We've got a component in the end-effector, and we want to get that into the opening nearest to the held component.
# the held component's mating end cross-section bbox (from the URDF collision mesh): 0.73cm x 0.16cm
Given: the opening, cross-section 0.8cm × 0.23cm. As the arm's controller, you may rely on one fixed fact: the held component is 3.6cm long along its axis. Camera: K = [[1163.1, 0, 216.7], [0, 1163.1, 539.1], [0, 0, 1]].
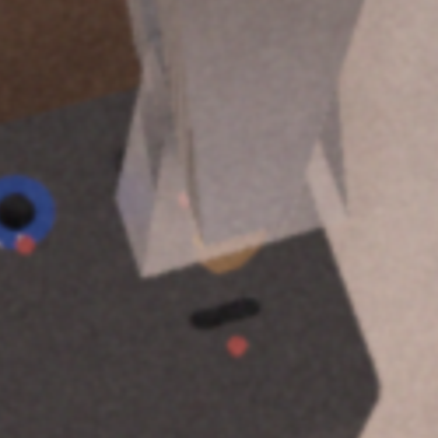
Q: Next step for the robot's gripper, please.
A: It's lined up and straight, so slide it straight in.
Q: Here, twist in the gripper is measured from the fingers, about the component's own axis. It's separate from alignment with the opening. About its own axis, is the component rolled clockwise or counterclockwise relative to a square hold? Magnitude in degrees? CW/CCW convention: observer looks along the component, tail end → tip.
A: 0°
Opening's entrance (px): (225, 312)
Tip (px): (228, 267)
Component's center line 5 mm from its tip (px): (229, 244)
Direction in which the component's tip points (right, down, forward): [-0.02, 0.22, 0.98]
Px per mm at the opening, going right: 8.9
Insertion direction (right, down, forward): [-0.03, 0.21, 0.98]
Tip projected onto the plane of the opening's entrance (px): (224, 311)
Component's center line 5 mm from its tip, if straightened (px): (230, 245)
